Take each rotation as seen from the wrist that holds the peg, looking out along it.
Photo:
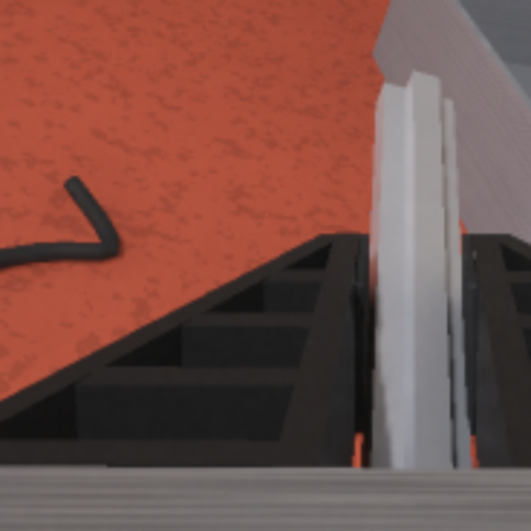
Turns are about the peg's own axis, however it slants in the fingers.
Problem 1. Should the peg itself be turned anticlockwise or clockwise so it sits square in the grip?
Anticlockwise
